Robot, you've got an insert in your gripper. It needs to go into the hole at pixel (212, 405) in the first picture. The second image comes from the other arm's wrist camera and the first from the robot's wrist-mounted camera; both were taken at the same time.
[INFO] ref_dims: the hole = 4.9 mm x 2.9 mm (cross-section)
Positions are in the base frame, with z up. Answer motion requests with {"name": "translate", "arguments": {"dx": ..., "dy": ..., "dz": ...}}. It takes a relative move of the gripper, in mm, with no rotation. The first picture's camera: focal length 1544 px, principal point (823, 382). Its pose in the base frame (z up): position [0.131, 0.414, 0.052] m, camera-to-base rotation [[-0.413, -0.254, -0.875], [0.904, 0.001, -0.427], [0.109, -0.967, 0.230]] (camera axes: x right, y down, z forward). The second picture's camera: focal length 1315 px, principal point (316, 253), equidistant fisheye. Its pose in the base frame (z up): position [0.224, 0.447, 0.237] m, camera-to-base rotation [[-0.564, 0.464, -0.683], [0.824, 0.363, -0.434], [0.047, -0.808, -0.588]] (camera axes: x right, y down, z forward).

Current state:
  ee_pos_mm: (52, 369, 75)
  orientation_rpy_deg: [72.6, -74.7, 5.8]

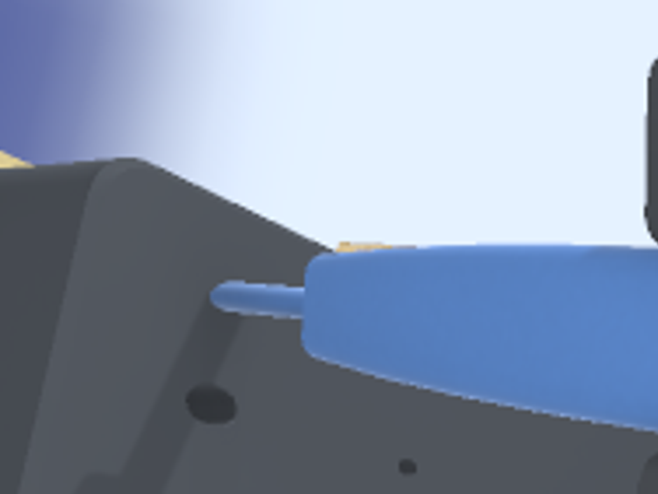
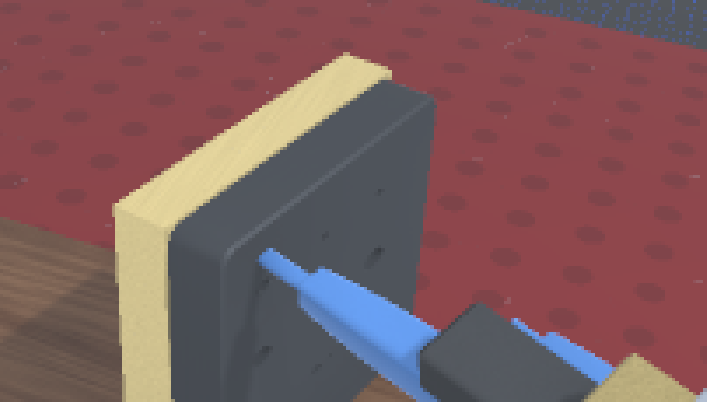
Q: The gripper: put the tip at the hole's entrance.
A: {"name": "translate", "arguments": {"dx": -1, "dy": 0, "dz": -8}}
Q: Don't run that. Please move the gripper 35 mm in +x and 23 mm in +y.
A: {"name": "translate", "arguments": {"dx": 35, "dy": 23, "dz": 0}}
